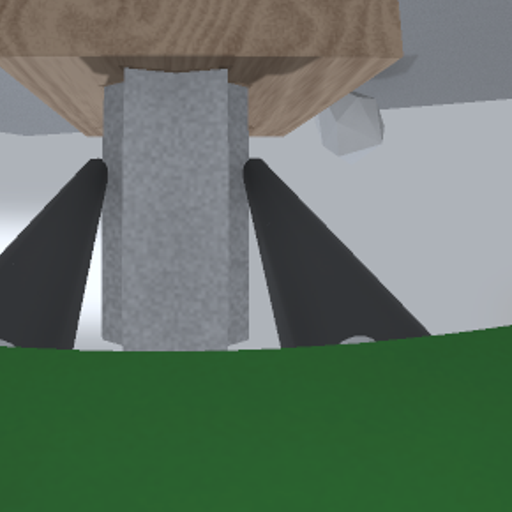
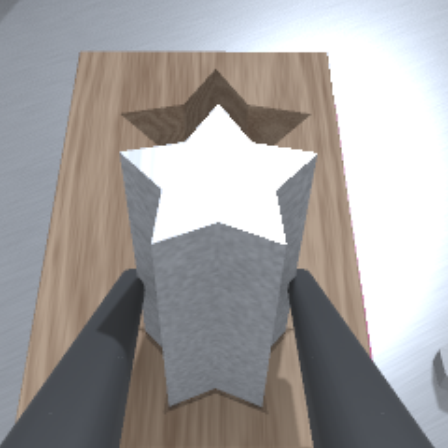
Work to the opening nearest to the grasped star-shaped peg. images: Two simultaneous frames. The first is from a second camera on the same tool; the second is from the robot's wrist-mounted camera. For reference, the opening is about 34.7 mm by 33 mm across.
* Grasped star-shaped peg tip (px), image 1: (176, 82)
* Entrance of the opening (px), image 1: (175, 81)
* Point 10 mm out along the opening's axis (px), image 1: (175, 124)
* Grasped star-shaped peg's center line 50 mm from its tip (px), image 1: (175, 303)
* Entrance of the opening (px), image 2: (215, 351)
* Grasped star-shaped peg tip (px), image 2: (215, 350)
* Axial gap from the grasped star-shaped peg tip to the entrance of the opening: 0 mm
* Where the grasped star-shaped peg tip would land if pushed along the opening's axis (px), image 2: (215, 351)
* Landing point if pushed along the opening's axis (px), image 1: (176, 81)
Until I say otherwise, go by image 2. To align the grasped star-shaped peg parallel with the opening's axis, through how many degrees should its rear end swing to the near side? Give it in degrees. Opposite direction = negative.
0
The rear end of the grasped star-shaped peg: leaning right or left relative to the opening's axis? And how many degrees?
0 degrees
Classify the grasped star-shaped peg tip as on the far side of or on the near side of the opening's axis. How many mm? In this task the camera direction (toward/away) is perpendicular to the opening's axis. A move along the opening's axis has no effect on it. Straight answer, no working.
0 mm
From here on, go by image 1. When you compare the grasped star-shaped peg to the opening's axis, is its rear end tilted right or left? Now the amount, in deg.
0 degrees
